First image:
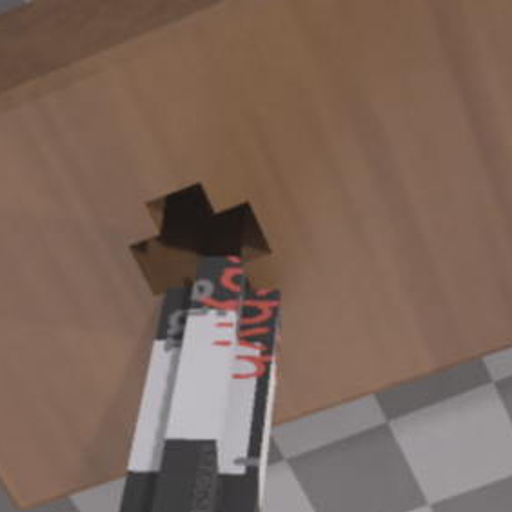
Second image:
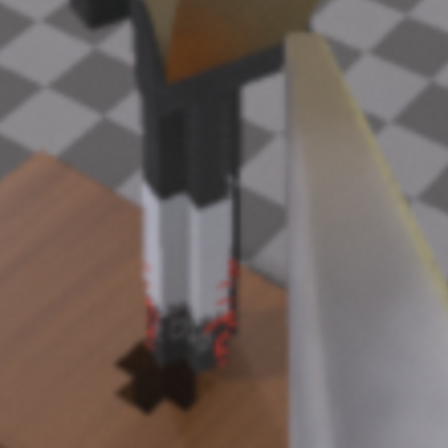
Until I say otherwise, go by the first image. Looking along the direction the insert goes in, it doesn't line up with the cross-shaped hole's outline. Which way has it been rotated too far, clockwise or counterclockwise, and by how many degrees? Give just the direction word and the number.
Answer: clockwise 22
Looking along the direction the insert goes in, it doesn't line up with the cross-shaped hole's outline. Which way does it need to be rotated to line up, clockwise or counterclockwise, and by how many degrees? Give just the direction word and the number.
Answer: counterclockwise 22
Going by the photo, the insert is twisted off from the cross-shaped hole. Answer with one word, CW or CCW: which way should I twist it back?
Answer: CCW
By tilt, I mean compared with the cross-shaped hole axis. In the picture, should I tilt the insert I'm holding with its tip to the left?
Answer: Yes
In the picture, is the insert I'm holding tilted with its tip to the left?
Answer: No
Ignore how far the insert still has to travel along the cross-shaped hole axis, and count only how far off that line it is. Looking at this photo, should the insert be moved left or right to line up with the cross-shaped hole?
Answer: It should be moved left.
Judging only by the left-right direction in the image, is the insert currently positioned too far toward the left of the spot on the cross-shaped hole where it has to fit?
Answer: No
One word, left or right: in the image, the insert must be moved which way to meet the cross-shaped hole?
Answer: left
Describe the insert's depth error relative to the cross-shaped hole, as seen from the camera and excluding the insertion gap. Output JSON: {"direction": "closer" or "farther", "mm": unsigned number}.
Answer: {"direction": "farther", "mm": 4.4}
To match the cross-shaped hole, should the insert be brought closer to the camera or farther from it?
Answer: Closer
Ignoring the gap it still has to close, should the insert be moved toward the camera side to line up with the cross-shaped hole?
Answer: Yes
